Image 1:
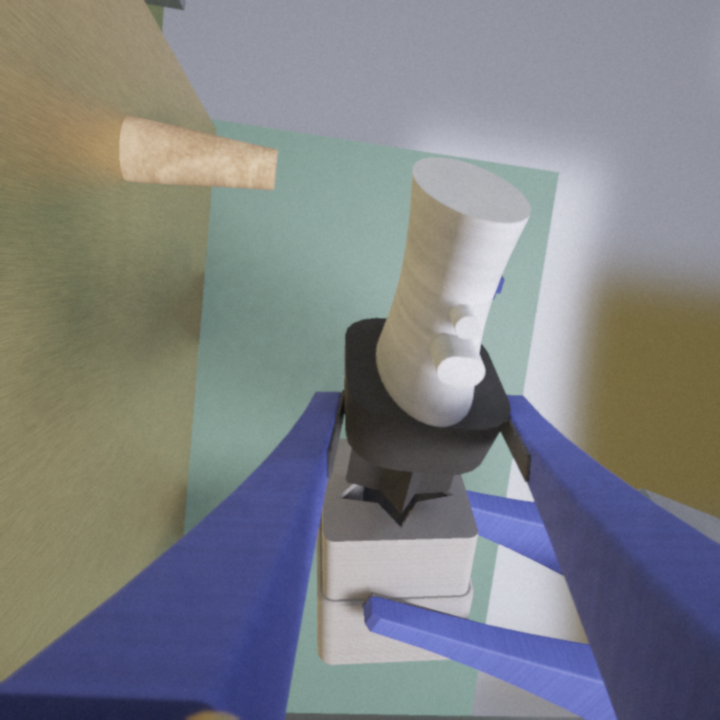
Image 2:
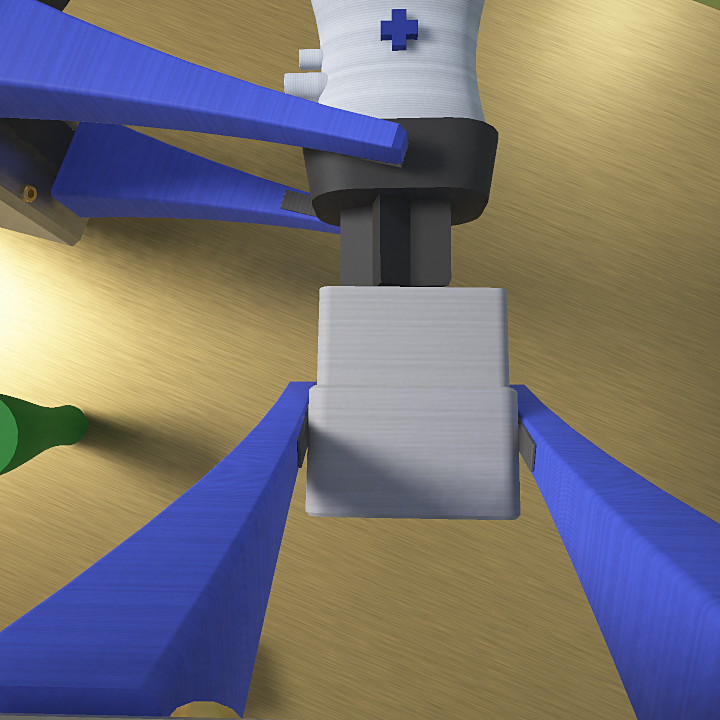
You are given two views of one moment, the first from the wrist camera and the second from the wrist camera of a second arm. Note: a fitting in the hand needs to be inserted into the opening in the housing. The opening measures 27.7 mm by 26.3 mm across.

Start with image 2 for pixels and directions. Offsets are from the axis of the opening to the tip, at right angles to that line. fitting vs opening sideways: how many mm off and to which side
2.1 mm, left
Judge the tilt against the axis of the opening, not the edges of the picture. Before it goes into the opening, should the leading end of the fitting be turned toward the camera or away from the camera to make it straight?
toward
